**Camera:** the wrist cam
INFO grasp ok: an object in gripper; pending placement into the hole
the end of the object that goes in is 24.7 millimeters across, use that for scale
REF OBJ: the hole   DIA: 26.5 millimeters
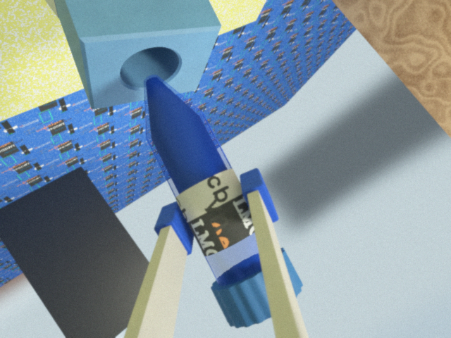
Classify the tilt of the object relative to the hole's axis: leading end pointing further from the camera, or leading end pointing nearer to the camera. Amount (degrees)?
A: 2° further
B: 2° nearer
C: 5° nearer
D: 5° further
C
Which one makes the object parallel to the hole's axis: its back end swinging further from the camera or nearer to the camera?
nearer
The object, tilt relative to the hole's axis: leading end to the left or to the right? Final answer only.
left
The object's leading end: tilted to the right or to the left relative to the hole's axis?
left
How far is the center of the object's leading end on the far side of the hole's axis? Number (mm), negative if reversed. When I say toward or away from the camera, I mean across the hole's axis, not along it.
-7.2
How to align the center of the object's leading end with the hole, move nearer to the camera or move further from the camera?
further
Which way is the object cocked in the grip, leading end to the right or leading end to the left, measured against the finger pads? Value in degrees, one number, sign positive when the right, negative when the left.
-5
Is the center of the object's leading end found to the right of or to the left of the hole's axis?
left
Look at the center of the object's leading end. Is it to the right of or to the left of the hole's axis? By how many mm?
left, 1.5 mm
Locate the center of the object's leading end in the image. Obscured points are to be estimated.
(150, 79)
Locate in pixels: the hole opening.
(151, 70)
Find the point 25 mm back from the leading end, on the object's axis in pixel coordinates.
(178, 132)
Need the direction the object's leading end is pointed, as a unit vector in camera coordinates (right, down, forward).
[-0.46, -0.88, 0.11]
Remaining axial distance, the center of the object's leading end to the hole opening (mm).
8.5 mm
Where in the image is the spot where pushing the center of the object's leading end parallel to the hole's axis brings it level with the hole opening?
(143, 62)
